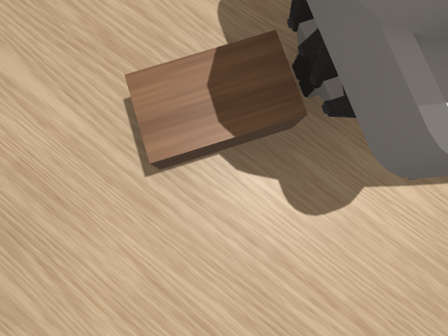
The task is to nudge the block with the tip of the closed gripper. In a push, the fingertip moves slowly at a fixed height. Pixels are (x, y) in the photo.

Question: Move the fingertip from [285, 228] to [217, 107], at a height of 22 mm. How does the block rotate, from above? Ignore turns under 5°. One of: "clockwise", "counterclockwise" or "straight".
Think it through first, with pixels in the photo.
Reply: In the photo, it goes mostly up.
The center of mass is at [214, 103].
The push's line passes through the center of mass.
Pushing up, through the center of mass, slides it with almost no turn.
Answer: straight
